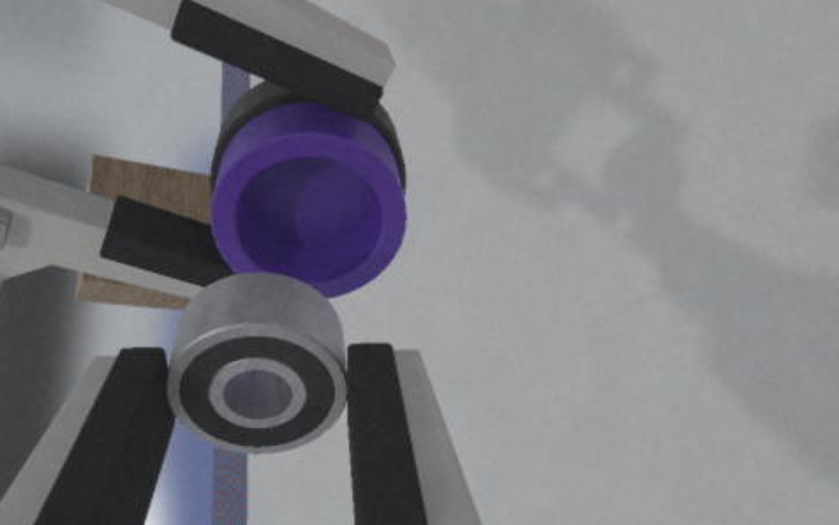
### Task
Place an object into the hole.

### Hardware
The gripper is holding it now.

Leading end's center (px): [261, 340]
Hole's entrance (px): [309, 225]
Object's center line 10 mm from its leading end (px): [258, 387]
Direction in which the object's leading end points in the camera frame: [-0.05, -0.59, 0.81]
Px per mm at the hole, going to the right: 5.9
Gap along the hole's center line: 20.9 mm
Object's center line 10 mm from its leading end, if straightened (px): [257, 389]
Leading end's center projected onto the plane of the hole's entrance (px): [267, 259]
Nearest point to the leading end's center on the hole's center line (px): [310, 303]
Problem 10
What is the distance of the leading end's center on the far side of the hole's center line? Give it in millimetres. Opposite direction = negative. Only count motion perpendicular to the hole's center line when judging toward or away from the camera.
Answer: 7.3
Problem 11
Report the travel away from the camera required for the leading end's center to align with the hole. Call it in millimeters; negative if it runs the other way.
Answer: -7.3
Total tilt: 2°
